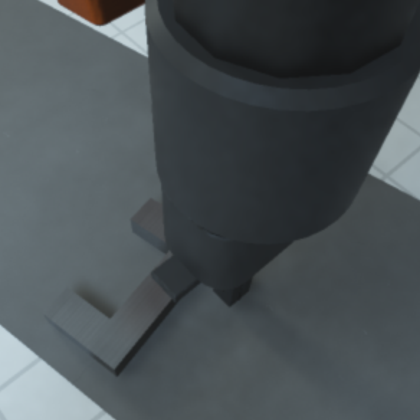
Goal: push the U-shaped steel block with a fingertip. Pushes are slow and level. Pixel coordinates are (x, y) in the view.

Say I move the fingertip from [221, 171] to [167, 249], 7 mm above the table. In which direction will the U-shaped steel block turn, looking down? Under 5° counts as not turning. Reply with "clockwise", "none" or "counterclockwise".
none
